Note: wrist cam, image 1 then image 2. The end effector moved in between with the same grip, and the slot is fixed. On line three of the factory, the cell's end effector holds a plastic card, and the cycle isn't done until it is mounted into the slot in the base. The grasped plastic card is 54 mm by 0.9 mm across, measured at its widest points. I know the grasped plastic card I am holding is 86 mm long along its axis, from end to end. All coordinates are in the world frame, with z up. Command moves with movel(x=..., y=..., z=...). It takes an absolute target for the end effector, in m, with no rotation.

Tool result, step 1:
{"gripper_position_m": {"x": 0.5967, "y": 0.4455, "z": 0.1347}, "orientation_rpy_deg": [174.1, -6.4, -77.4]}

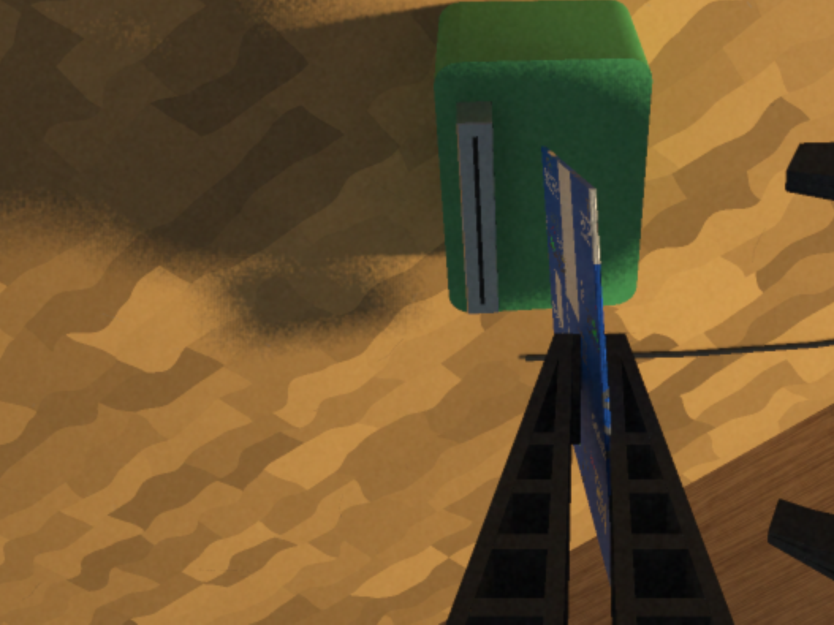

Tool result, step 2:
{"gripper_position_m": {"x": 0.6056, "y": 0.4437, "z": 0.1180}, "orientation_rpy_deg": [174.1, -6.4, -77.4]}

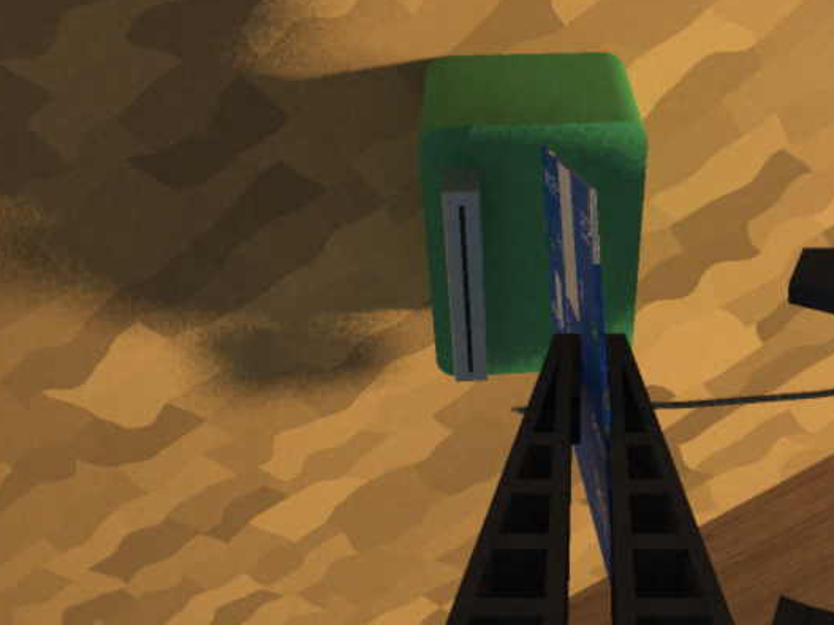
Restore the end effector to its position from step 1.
movel(x=0.5967, y=0.4455, z=0.1347)
